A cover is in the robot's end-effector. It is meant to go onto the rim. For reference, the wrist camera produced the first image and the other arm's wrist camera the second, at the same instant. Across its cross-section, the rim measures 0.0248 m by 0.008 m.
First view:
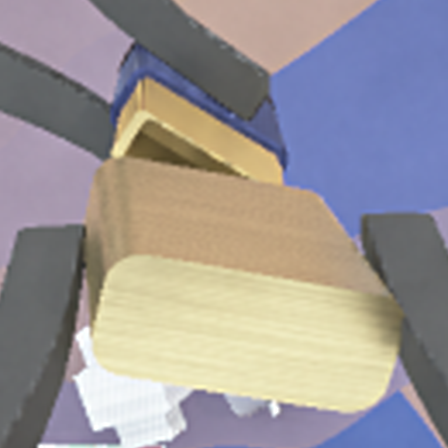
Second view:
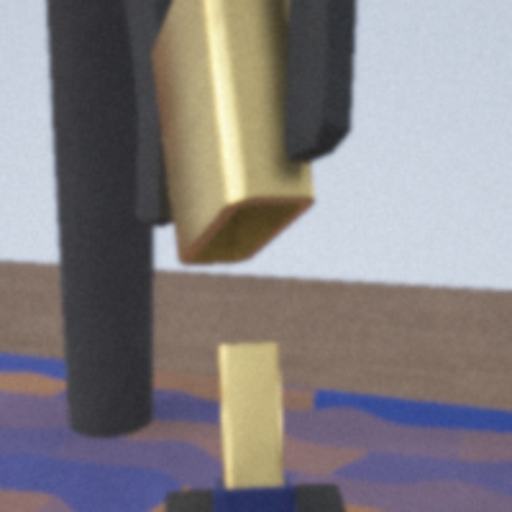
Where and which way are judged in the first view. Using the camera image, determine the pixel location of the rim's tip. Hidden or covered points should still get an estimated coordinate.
(201, 178)

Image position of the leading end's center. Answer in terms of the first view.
(205, 221)

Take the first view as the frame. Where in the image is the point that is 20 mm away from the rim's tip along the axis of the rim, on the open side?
(203, 232)

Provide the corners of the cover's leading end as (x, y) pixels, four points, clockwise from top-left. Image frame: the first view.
(98, 150), (333, 194), (306, 287), (78, 248)

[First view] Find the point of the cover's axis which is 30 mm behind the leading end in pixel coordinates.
(245, 325)

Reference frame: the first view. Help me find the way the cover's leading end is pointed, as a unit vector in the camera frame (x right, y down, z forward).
[-0.07, -0.36, 0.93]

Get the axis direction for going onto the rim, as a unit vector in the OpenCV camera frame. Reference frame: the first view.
[0.04, -0.38, 0.92]

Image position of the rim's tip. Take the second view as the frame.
(246, 350)

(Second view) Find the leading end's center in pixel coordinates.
(241, 236)

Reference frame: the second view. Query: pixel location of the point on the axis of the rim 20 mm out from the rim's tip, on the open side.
(241, 209)

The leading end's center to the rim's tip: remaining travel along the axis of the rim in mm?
16.3 mm

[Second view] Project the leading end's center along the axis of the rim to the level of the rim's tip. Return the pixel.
(245, 351)

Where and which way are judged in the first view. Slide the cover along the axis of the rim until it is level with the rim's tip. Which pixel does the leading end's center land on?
(203, 178)

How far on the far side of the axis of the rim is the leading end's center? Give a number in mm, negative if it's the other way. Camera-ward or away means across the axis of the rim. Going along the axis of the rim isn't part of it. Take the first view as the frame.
+0.1

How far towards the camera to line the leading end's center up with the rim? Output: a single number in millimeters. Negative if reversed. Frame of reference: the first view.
+0.1

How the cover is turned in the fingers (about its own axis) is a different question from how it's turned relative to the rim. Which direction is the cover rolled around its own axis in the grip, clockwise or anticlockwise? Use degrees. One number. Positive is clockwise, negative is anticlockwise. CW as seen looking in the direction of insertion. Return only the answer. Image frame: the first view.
+15

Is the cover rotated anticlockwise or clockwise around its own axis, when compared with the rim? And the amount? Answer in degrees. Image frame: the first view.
anticlockwise, 19 degrees

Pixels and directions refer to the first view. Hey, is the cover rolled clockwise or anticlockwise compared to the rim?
anticlockwise

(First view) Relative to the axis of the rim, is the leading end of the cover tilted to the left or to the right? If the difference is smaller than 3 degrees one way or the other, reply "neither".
left

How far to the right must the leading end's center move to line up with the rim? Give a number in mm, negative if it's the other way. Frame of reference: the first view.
-0.3

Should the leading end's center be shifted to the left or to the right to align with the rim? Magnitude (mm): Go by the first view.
left, 0.3 mm

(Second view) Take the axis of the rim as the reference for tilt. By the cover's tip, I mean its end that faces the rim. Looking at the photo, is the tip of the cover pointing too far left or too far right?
It's pointing too far right.
